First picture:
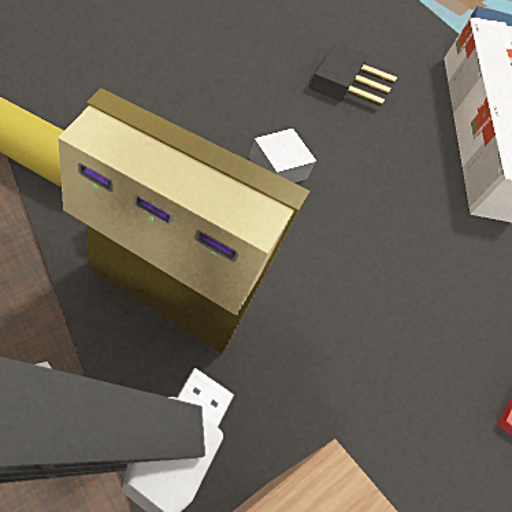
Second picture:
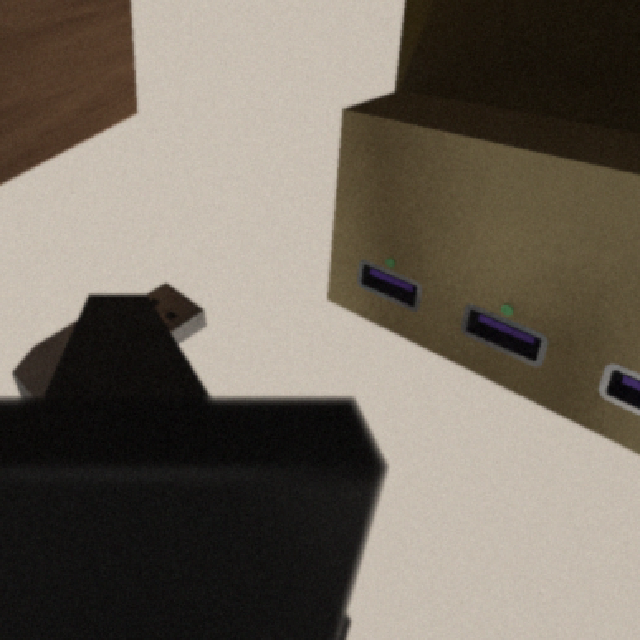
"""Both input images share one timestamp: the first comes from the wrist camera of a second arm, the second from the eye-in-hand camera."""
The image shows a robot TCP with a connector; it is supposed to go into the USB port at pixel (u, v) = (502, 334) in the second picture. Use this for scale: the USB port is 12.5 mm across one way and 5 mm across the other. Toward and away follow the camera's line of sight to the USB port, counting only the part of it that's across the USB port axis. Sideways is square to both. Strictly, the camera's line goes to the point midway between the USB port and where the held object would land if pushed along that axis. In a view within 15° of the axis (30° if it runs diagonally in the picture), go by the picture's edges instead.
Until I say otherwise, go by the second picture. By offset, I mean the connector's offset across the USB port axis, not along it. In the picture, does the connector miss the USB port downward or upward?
It misses upward in the picture.

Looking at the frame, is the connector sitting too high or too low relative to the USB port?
Too high

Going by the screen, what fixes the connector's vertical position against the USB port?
Bring it lower

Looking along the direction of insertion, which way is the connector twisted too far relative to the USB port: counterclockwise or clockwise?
clockwise

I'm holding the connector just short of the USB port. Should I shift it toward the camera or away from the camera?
I should shift it toward the camera.

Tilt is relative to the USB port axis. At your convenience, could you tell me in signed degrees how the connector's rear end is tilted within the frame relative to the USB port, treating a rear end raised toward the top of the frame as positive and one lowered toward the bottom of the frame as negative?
-6°

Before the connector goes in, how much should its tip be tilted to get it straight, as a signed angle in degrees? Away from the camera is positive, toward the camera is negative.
+8°

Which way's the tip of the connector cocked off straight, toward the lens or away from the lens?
Toward
